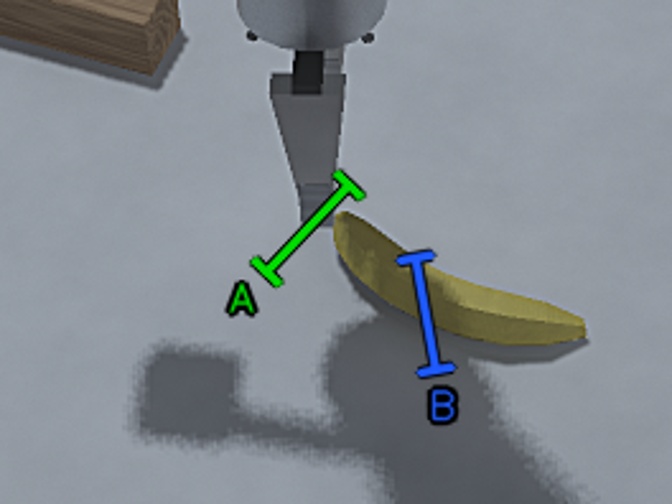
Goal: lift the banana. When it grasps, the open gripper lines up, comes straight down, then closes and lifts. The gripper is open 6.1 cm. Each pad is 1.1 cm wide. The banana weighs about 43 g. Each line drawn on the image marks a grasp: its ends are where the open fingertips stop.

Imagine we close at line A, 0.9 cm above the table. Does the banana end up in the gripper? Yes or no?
No
